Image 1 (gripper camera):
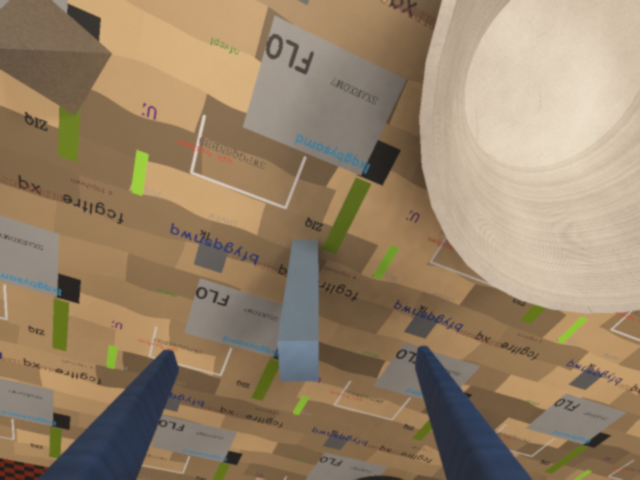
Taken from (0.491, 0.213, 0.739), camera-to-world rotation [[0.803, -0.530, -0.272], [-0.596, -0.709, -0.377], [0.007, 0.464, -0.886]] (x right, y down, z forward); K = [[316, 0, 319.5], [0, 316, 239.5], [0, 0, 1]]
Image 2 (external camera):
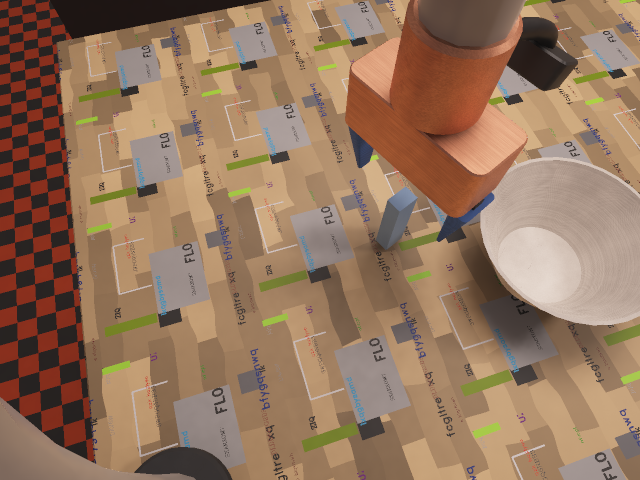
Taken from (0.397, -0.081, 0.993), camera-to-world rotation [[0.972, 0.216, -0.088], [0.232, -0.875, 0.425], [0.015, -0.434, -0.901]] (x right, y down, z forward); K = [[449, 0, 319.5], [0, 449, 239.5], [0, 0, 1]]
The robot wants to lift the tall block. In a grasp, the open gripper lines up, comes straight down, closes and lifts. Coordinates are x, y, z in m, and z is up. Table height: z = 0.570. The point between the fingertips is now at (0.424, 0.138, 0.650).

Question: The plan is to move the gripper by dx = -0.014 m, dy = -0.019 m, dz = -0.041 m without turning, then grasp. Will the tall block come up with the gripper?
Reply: No

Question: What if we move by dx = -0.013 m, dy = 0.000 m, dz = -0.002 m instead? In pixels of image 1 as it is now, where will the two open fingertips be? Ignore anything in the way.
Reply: (157, 369) and (387, 365)

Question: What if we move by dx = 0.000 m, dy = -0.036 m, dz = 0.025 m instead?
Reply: (223, 469) and (481, 466)

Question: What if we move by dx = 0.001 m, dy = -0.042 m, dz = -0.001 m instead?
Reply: (250, 409) and (462, 406)

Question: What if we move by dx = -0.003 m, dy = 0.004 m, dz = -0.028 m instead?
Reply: (189, 309) and (390, 306)
